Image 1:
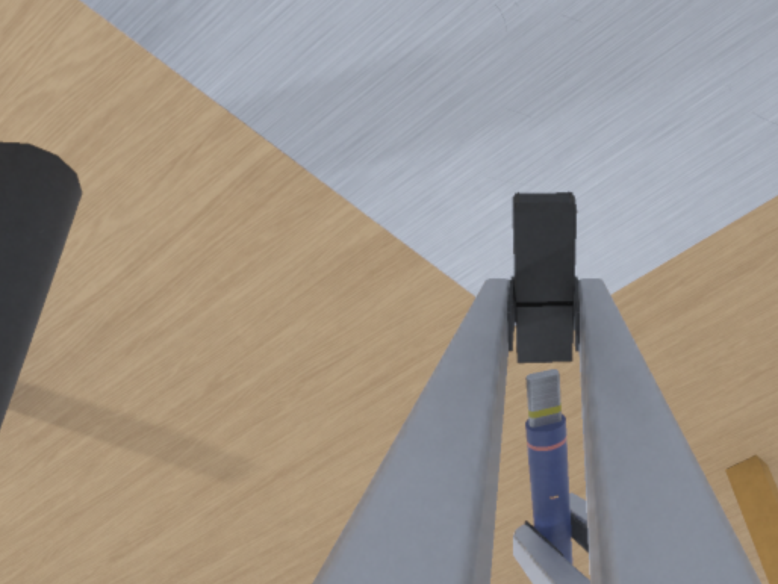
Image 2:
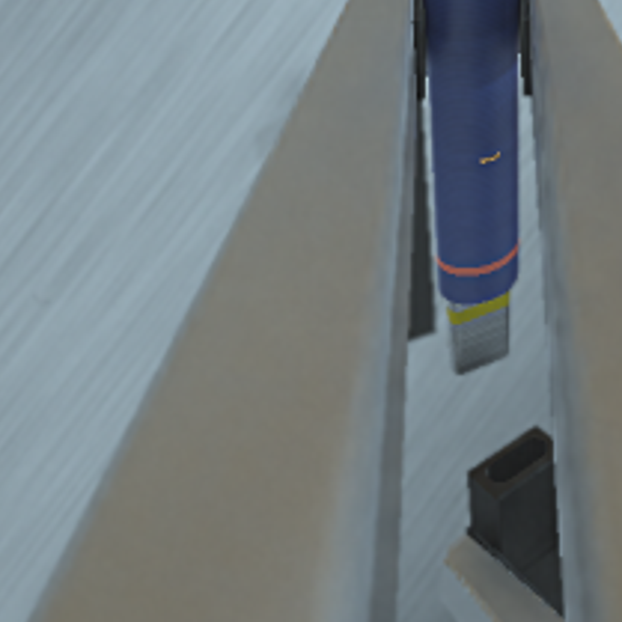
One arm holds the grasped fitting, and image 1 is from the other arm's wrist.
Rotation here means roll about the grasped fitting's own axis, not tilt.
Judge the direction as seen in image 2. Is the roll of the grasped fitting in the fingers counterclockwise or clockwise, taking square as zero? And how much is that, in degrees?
26.0° counterclockwise

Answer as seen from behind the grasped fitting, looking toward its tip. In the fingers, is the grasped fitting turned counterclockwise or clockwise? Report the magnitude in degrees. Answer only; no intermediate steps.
26.0° counterclockwise

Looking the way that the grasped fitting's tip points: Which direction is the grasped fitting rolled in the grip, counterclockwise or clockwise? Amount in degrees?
26.0° counterclockwise
